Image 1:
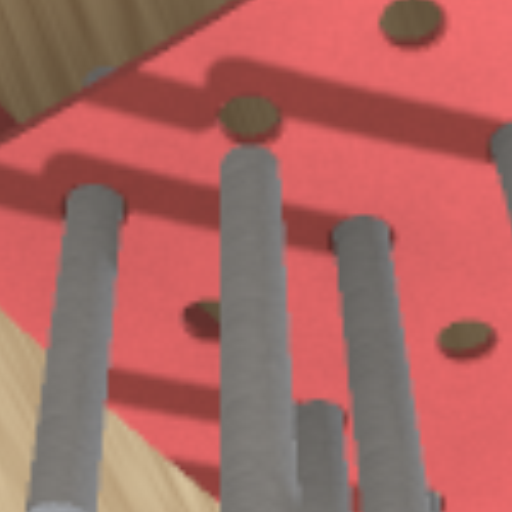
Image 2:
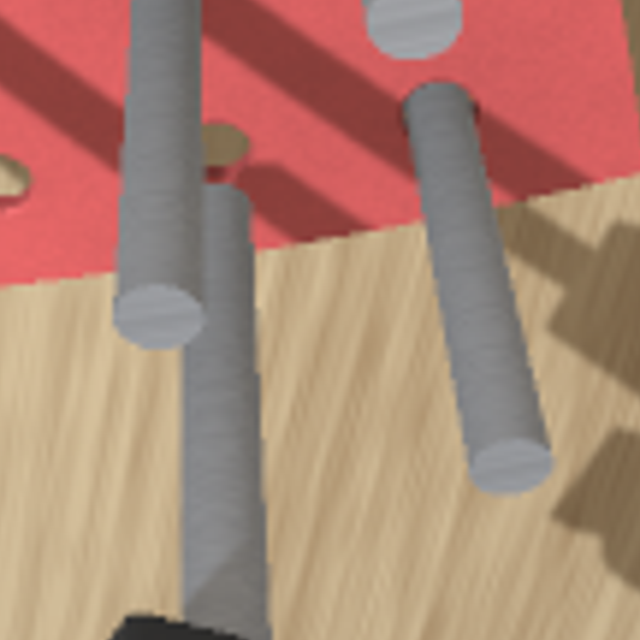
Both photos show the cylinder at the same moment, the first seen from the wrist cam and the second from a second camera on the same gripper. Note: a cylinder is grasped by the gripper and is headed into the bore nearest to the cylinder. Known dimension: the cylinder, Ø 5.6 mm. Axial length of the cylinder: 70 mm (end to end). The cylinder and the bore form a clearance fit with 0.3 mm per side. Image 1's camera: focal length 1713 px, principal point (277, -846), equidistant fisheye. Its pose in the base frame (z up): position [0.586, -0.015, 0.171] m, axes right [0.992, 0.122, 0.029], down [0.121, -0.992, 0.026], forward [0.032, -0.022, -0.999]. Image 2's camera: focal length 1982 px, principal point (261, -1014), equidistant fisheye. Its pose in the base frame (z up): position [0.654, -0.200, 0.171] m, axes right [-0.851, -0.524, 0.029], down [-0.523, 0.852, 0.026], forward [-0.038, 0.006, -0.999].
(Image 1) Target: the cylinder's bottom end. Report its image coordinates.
(249, 168)
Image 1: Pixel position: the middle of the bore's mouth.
(249, 123)
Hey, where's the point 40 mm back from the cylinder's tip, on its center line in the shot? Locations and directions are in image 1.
(258, 455)
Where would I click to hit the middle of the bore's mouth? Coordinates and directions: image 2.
(216, 153)
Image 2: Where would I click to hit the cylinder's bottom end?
(217, 208)
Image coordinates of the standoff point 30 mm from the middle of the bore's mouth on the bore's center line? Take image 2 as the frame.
(220, 375)
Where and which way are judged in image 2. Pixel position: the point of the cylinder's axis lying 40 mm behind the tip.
(223, 543)
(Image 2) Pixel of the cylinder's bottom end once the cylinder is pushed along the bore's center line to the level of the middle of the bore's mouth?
(216, 155)
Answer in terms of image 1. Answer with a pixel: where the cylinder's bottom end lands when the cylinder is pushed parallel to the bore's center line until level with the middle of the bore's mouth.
(248, 122)
